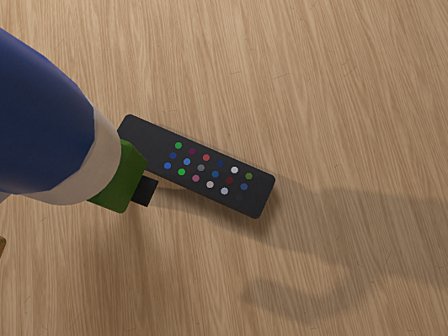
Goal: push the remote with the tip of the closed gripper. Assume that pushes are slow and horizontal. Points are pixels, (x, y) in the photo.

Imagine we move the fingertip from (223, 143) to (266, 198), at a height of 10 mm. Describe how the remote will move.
It slides, and turns clockwise by about 15° (seen from above).
